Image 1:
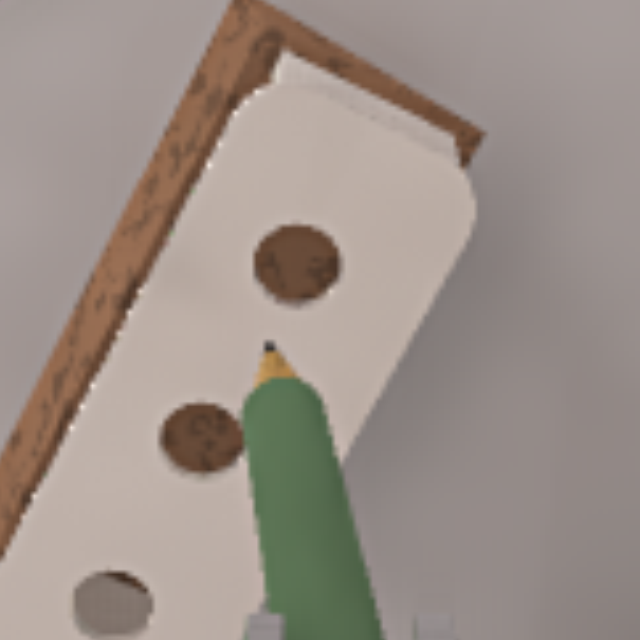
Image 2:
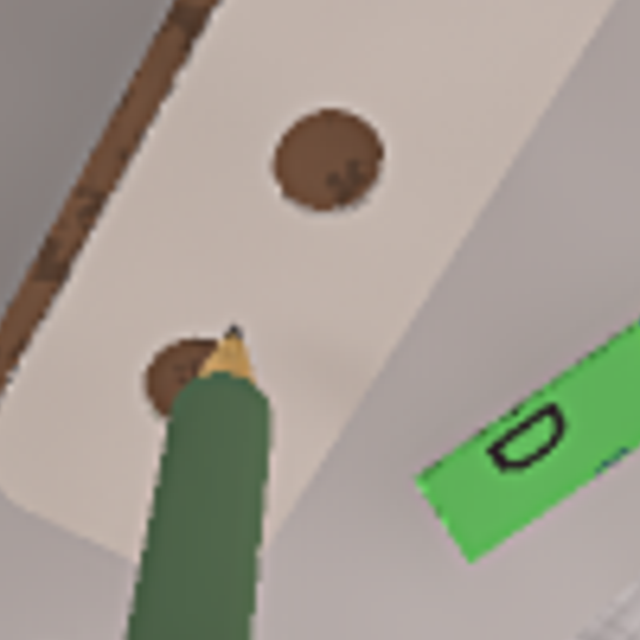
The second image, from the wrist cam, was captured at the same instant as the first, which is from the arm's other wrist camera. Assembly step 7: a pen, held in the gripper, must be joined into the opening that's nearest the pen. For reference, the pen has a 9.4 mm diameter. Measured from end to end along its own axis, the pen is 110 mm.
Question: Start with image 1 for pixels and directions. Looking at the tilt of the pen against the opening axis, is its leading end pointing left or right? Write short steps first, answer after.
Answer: Leading end at (269, 345)
50 mm back along its center line: (304, 522)
If it were straight, that would be at (251, 521)
The difference has a component of 53.6 px right
At about 10.24 px/mm, that's 53.6 / 10.24 = 5.2 mm
Its tail end leans asin(5.2 / 50) = 6° that way, so its leading end points left
So: left
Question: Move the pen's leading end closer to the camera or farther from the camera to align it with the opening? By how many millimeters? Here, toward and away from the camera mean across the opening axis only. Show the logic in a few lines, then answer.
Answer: Image 1: leading end at (269, 345), opening at (297, 266)
Image 2: leading end at (234, 329), opening at (196, 387)
Let g be the gap along the axis, d the offset away from image 1's camera, and s the offset to the right in image 1
s ≈ -2.6 mm
In image 1 it looks 10.0 mm out along the axis: 0.31 g + 0.95 d + 0.02 s = 10.0
In image 2 it looks -5.4 mm out along the axis: 0.4 g - 0.9 d - 0.18 s = -5.4
Solving: g = 5.3 mm, d = 8.9 mm
So: closer, 8.9 mm
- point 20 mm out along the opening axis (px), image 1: (293, 319)
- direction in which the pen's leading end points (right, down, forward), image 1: [-0.10, -0.30, 0.95]
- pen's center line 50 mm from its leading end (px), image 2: (200, 557)
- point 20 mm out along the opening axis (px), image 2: (203, 469)
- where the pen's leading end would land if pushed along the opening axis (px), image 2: (232, 309)
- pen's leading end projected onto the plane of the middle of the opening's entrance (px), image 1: (270, 331)
